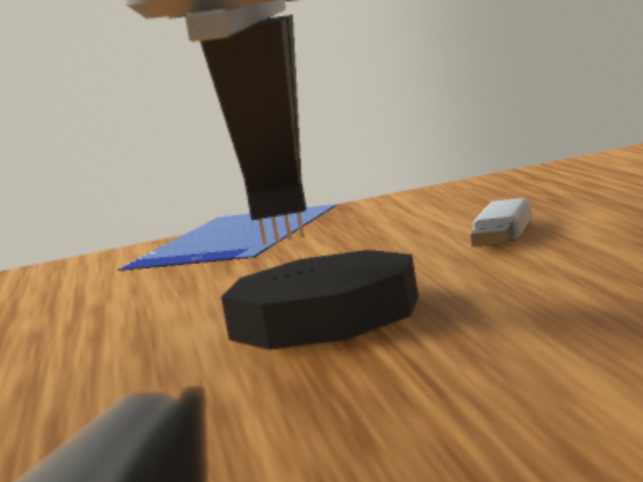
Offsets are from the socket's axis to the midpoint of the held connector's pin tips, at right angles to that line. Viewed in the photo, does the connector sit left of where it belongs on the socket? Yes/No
Yes
